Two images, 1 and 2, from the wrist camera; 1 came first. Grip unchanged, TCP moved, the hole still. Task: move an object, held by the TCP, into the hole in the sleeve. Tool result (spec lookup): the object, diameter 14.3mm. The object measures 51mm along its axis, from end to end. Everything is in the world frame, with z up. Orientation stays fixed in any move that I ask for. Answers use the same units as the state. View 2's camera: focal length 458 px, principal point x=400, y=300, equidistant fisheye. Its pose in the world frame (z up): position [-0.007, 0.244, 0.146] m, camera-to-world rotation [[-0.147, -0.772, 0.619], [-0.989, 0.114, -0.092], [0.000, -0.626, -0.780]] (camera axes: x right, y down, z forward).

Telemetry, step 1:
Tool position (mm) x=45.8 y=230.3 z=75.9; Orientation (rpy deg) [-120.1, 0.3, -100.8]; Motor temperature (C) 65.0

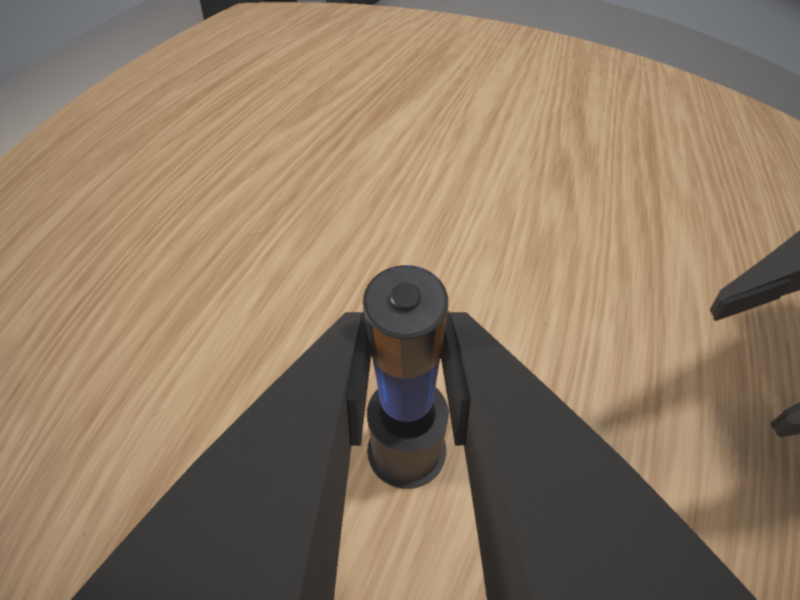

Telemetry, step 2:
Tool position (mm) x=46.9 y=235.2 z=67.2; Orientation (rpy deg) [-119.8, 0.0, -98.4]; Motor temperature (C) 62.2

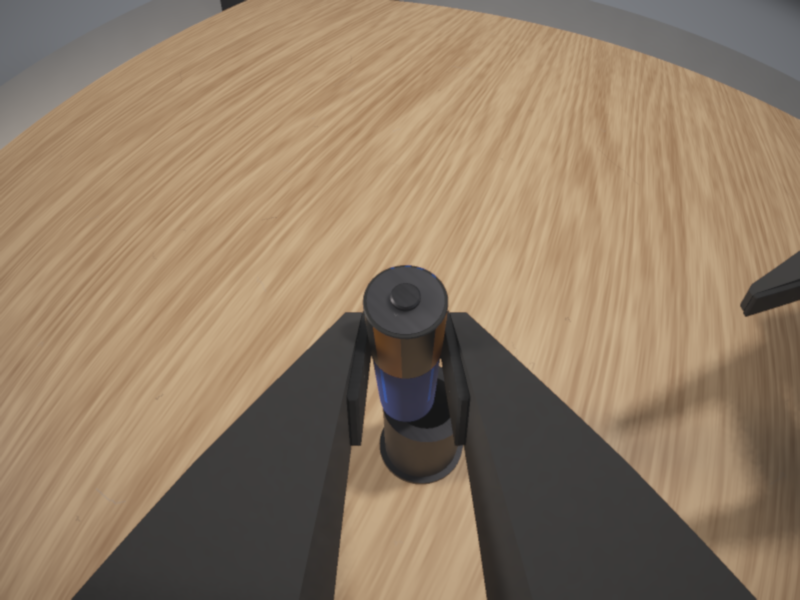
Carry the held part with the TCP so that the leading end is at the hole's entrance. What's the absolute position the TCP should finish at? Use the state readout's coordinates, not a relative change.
x=46.2 y=230.0 z=63.7
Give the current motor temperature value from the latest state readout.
62.2 C
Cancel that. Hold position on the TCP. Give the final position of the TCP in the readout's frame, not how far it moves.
x=46.9 y=235.2 z=67.2
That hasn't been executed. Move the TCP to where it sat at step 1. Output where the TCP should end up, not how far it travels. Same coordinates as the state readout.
x=45.8 y=230.3 z=75.9
